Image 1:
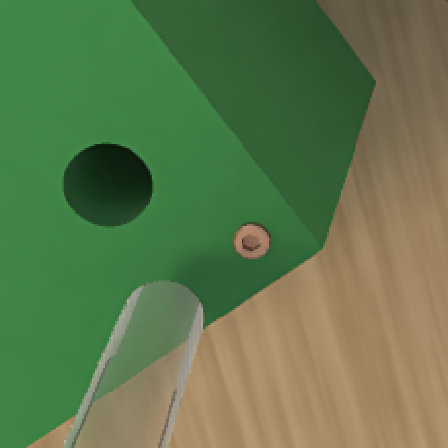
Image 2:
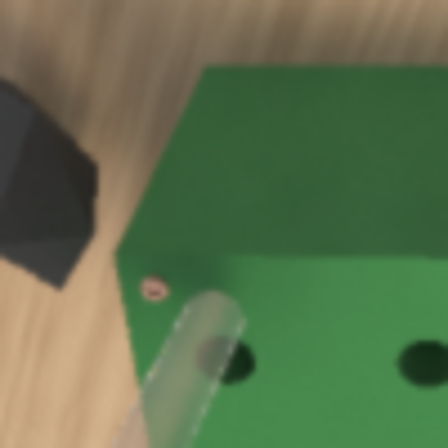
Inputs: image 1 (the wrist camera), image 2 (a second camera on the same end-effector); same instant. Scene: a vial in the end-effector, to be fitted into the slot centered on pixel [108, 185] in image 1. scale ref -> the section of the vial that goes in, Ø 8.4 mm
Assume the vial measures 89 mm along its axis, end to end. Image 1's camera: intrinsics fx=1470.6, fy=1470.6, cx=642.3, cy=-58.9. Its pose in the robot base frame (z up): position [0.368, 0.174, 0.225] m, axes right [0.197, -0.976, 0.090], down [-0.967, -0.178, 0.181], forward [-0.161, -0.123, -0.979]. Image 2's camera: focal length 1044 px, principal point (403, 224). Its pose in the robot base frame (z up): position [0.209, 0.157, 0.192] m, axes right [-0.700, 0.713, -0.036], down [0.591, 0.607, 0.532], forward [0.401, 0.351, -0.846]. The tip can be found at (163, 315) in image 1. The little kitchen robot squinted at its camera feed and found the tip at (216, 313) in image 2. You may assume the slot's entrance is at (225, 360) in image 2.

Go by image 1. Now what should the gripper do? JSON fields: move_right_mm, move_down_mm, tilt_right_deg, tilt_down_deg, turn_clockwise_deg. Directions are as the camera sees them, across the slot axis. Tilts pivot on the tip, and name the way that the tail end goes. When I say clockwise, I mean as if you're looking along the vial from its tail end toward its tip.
{"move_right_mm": -6.6, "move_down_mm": -12.4, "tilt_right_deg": -5, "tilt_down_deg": 3, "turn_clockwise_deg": 0}
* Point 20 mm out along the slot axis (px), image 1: (52, 257)
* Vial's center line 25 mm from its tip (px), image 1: (125, 421)
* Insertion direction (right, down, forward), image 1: [-0.09, -0.18, 0.98]
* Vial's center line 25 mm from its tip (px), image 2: (156, 435)
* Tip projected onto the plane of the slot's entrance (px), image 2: (224, 286)
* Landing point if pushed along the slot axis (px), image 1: (177, 290)
